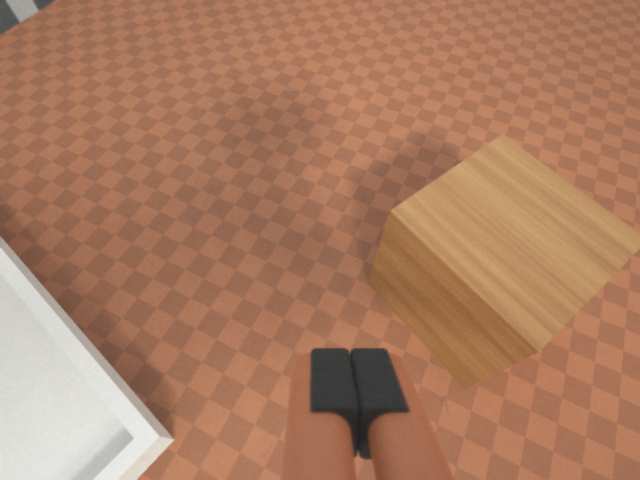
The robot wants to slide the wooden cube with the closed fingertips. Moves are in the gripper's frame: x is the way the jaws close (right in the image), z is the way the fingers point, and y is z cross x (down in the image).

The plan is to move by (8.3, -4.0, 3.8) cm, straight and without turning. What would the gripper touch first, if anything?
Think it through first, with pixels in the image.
Path of the gripper's tip: (348, 369) to (580, 206)
Height above the table: 4.7 cm to 4.7 cm
After 2.8 cm, a finger hits the wooden cube at (475, 306).
Answer: The wooden cube
